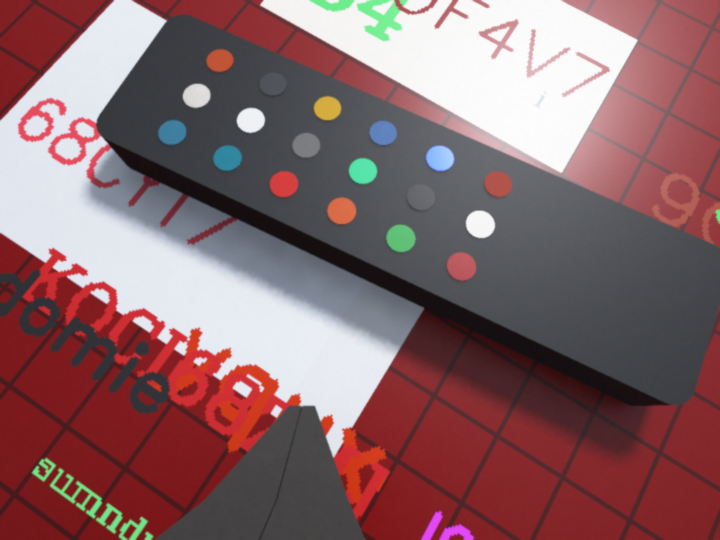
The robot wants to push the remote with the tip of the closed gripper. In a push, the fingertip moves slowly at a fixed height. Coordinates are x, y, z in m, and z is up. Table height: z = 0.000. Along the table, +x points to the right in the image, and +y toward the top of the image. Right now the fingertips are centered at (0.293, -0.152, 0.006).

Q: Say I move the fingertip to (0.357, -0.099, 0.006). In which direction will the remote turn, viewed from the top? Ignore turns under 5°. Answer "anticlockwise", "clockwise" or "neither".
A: anticlockwise

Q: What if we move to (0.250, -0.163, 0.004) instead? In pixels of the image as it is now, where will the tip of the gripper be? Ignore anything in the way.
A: (119, 491)

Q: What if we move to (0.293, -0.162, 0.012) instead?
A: (301, 489)
